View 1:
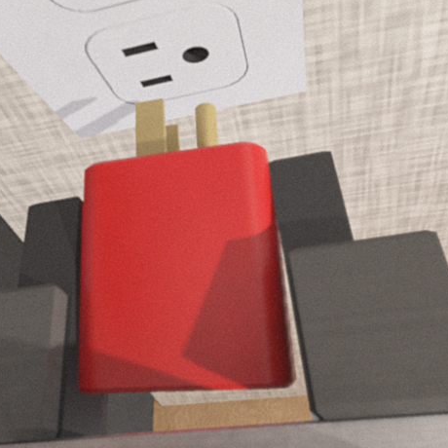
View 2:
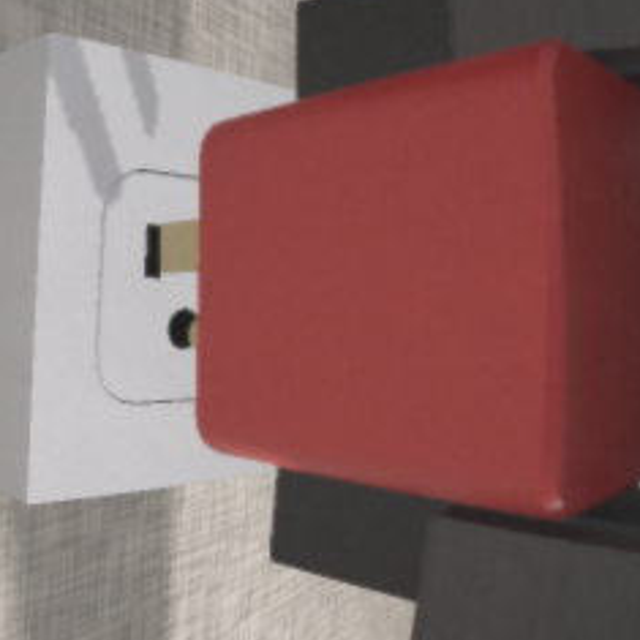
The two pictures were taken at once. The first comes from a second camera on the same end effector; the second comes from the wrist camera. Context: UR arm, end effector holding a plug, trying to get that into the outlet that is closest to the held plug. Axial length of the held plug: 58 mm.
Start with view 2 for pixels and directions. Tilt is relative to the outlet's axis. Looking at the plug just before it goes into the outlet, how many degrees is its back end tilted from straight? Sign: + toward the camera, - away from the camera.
+2°
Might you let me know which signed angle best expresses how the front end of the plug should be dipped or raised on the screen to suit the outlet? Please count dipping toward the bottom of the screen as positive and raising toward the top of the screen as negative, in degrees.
-3°
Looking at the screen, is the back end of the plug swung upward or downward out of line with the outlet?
upward
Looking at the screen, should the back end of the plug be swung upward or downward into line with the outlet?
downward
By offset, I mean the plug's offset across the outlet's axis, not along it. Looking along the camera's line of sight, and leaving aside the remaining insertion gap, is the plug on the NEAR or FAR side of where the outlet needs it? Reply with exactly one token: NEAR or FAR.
NEAR
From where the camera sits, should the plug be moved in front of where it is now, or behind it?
behind
